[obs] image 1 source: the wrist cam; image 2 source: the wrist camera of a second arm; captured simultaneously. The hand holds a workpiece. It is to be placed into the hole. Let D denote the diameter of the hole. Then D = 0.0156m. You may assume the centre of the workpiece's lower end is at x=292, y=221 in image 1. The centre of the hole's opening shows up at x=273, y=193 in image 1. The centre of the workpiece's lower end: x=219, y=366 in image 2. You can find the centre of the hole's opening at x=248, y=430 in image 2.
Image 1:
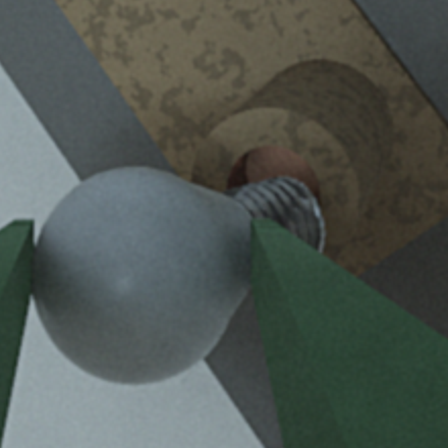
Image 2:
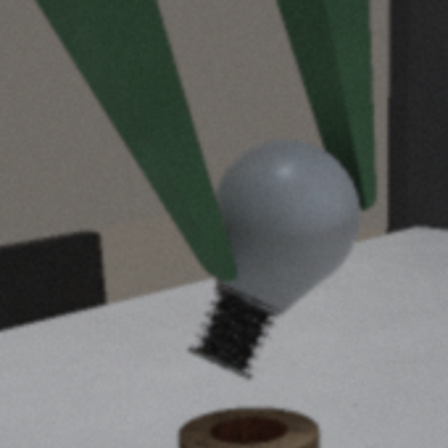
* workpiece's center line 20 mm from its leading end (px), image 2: x=262, y=269
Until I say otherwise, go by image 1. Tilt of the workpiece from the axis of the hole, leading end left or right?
right
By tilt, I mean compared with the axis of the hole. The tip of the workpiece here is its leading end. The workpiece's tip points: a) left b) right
b
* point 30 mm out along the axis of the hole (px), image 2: x=242, y=279
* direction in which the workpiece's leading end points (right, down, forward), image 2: [-0.41, 0.91, 0.04]
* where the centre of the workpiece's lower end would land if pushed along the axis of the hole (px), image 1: x=309, y=195
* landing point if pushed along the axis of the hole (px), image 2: x=222, y=436
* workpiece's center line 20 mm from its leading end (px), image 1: x=193, y=253
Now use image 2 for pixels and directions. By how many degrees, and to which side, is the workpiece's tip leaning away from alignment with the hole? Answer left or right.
27 degrees, left
